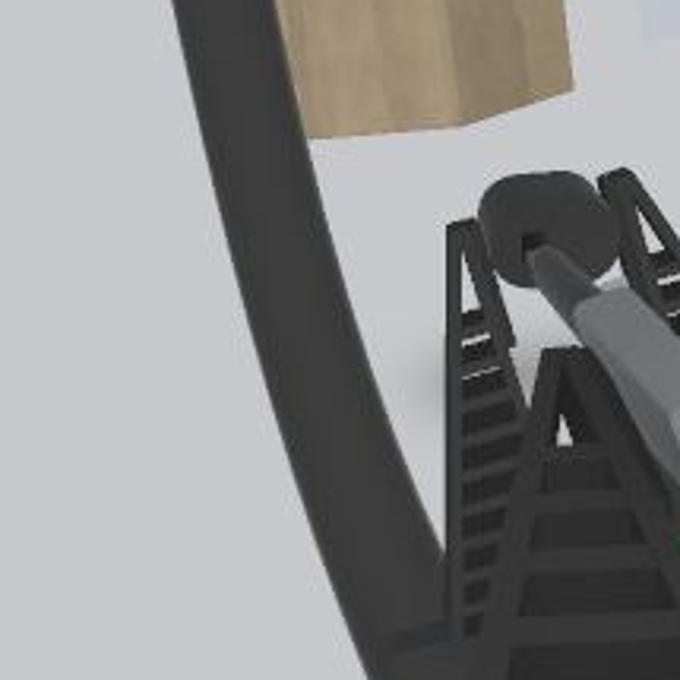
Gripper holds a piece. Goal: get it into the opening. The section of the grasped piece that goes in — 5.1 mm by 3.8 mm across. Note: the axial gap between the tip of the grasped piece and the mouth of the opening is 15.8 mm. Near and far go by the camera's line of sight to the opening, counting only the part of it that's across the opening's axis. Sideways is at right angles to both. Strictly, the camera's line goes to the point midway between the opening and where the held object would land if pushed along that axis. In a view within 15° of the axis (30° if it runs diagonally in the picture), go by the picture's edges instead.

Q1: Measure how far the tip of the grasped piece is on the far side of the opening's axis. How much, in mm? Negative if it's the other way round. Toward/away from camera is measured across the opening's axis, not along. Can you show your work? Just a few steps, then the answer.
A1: Leading end at [541, 262], opening at [533, 245]
Gap along the axis ≈ 15.8 mm
Pushed straight in, it lands at [524, 226]
Its miss has a component of 20.8 px toward the camera
Scale that way ≈ 4.75 px/mm
Offset = 20.8 / 4.75 = 4.4 mm
Answer: -4.4

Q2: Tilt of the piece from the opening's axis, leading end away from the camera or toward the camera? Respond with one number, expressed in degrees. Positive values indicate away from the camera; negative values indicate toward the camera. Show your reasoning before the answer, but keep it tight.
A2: If it were straight, the piece would be seen about 28° from end-on
It's seen about 15° from end-on
Its back end leans 28 - 15 = 13° toward the camera, so its leading end points away from the camera
Answer: 13

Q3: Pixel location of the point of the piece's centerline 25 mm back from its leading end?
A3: [572, 295]

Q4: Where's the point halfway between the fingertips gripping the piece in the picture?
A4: [634, 365]

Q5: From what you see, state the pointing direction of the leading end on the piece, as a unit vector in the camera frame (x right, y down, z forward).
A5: [0.06, -0.15, 0.99]

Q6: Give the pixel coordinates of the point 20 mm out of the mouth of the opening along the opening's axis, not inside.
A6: [556, 293]

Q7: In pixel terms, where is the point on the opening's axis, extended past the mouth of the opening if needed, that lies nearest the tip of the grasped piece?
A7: [551, 282]
